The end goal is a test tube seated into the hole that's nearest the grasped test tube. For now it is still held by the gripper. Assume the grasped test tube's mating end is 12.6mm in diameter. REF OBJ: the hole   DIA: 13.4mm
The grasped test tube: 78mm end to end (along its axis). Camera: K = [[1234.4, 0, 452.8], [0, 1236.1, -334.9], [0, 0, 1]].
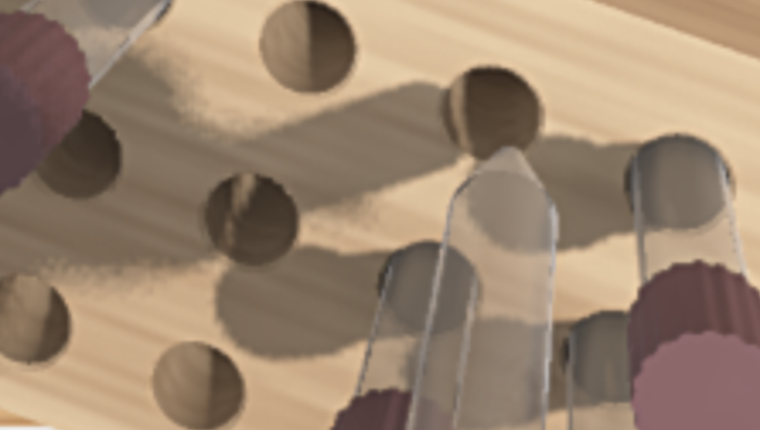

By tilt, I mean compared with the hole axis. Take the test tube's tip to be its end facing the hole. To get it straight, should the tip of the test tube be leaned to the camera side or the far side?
Lean it 8° to the far side.
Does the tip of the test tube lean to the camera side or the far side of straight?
It leans to the camera side, by 8°.
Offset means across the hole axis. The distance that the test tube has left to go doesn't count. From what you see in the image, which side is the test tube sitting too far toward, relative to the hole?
The right
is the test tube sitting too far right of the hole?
yes
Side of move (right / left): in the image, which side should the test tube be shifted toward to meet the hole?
Left
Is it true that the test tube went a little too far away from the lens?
No
